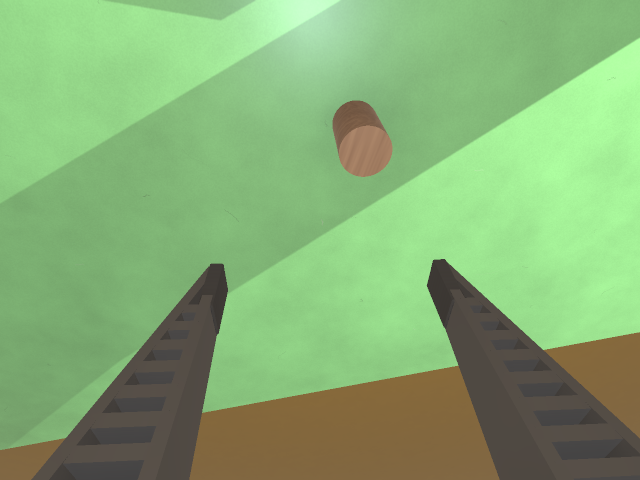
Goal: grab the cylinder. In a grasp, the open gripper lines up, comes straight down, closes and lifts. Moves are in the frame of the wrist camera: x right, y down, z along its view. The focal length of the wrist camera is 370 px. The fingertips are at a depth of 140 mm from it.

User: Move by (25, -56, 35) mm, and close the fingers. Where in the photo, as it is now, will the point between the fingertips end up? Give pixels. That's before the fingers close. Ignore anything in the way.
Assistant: (379, 148)

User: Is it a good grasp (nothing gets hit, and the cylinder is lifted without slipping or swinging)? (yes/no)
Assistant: yes
